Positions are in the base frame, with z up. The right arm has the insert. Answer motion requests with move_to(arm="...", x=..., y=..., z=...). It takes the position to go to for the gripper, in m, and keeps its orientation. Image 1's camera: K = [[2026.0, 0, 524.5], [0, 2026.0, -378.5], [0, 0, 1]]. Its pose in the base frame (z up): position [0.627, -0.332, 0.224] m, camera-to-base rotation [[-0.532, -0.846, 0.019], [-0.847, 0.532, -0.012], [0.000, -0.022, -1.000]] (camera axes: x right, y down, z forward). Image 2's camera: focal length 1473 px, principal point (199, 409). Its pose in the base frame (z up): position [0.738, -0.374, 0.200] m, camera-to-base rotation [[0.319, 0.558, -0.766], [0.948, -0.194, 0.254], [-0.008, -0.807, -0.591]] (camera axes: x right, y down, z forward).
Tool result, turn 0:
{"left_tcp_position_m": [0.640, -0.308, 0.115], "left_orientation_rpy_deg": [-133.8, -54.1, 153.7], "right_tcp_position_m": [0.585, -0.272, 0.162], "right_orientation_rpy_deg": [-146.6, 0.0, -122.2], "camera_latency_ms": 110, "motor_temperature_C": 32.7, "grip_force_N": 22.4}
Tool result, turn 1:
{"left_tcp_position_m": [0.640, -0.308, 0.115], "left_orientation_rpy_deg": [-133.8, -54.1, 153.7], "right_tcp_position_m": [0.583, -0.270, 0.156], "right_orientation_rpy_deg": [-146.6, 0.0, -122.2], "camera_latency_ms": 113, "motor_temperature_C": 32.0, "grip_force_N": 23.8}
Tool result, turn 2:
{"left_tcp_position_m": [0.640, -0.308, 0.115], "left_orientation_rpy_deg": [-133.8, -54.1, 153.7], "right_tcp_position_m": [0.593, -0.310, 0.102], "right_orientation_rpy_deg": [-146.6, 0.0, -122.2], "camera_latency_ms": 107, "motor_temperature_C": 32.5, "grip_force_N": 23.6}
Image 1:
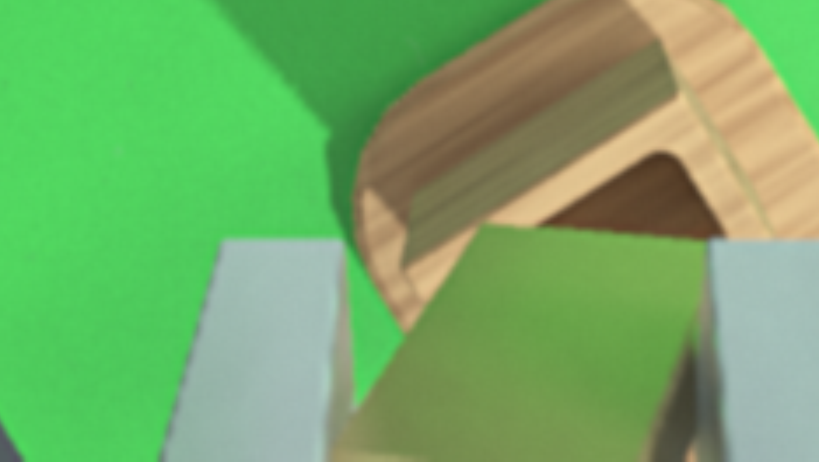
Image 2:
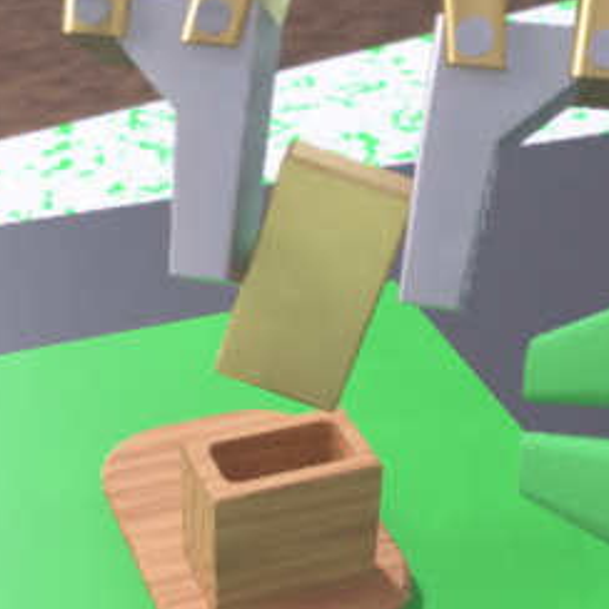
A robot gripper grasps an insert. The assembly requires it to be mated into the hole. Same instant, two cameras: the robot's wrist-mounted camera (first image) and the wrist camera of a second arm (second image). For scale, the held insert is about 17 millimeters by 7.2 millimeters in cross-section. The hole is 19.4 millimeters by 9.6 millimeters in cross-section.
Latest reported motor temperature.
32.5 C
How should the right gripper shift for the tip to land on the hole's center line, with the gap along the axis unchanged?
move_to(arm="right", x=0.591, y=-0.308, z=0.102)
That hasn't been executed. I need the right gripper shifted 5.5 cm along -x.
move_to(arm="right", x=0.538, y=-0.310, z=0.102)
